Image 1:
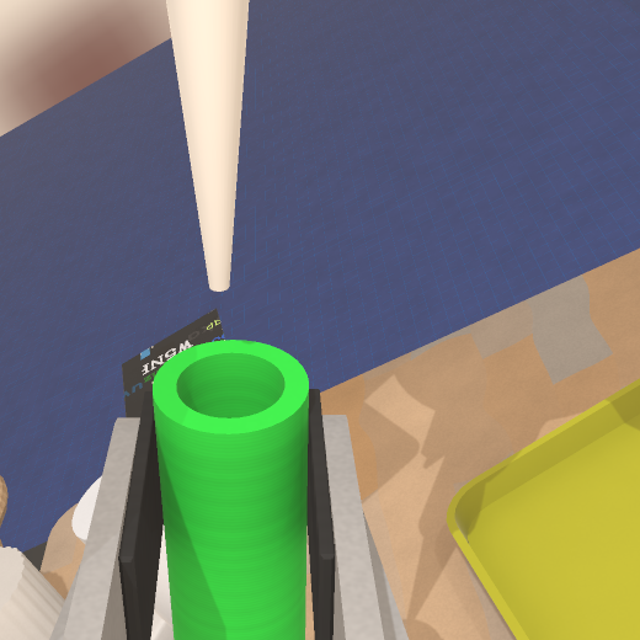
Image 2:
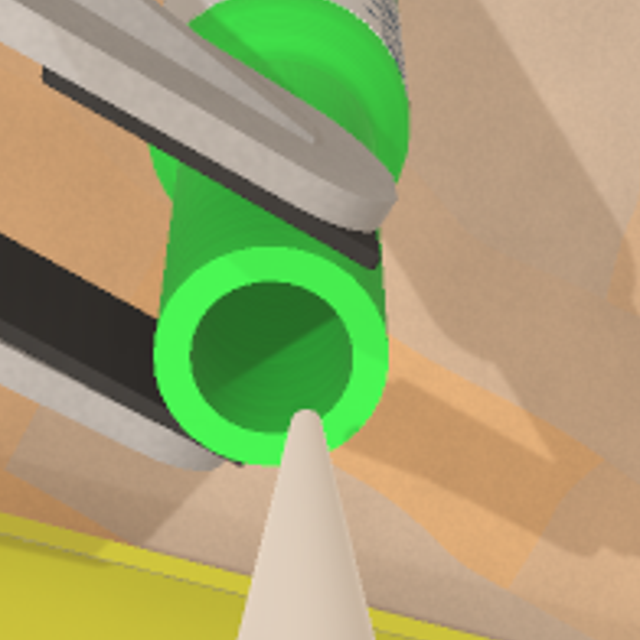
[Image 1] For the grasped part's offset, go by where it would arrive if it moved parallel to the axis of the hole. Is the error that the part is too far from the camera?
Yes
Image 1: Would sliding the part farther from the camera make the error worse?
Yes
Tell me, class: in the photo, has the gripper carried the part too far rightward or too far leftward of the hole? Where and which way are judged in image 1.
It has carried it too far leftward.
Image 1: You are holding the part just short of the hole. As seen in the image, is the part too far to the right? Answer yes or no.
No
